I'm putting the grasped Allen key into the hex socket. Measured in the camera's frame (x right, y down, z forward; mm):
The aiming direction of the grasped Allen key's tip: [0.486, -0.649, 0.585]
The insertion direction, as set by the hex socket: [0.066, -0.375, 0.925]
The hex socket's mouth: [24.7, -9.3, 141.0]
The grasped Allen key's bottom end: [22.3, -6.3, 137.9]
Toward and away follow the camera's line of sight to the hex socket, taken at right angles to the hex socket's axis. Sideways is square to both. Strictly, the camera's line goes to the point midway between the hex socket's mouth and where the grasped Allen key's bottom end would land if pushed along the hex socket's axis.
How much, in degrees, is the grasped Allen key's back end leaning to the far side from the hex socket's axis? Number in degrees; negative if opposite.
+15.7

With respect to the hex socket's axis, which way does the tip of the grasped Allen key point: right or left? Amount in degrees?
Right, 32.0°

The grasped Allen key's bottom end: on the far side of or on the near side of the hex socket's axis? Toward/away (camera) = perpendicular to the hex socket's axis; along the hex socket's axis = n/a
Far side

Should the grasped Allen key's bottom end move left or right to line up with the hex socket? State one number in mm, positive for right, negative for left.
+2.5
